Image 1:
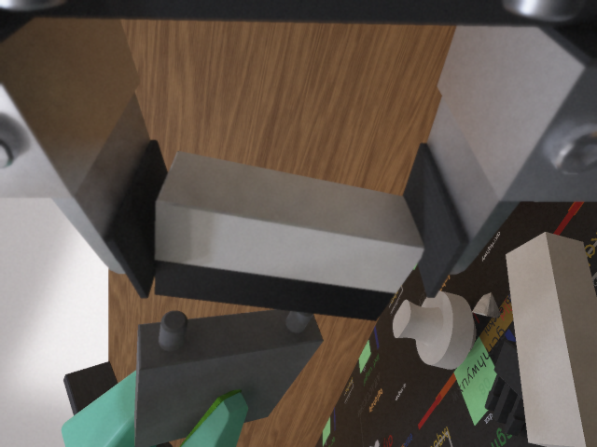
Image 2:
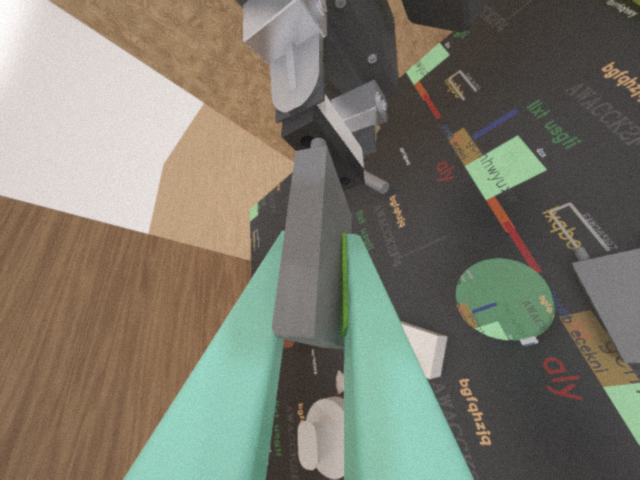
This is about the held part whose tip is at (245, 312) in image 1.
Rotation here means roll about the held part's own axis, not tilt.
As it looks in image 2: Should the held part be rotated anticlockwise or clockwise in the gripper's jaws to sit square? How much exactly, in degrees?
18.2° clockwise

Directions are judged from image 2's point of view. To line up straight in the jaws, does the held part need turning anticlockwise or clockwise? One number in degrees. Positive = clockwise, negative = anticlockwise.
18.2

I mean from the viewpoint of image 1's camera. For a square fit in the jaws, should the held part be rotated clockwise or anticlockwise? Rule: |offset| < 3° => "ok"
anticlockwise

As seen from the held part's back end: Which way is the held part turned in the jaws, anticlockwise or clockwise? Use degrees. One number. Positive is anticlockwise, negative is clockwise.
18.2
